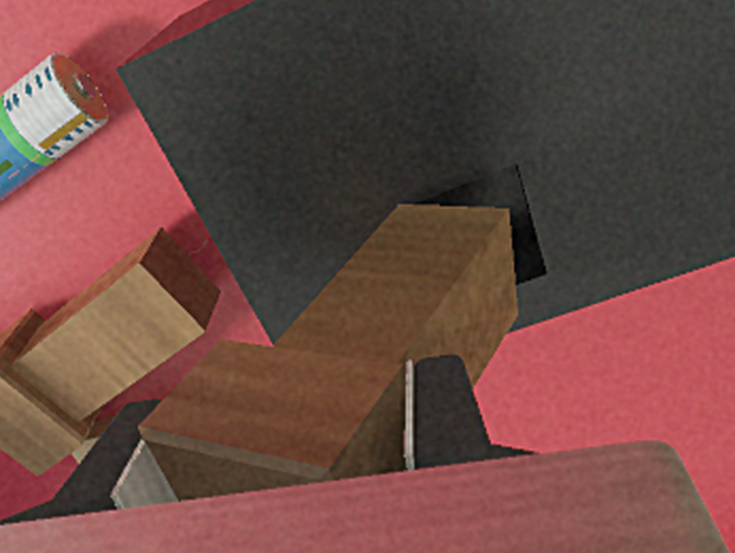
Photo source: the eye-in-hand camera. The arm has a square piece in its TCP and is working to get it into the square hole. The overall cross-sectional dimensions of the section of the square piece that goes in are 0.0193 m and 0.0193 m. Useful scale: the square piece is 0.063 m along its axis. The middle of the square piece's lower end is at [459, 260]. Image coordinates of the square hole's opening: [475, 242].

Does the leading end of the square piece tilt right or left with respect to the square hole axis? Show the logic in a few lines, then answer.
Leading end at [459, 260]
50 mm back along its center line: [312, 460]
If it were straight, that would be at [482, 439]
The difference has a component of 177.3 px left
At about 7.83 px/mm, that's 177.3 / 7.83 = 22.6 mm
Its back end leans asin(22.6 / 50) = 27° that way, so its leading end points right
So: right
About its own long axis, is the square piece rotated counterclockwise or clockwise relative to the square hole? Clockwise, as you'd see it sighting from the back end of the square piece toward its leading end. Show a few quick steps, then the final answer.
Across its leading end, its midline runs from [409, 257] to [513, 264]
Matched to the square hole, that would run from [412, 267] to [511, 253]
So it's rolled about 12° clockwise
So: clockwise
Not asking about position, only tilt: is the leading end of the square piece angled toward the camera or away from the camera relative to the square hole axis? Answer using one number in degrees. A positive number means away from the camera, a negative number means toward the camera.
-4
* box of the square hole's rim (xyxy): [399, 163, 547, 312]
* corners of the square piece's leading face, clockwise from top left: [399, 204], [508, 208], [518, 314], [418, 304]
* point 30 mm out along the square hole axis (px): [490, 328]
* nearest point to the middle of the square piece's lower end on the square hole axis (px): [478, 255]
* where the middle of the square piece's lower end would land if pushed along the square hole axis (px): [458, 247]
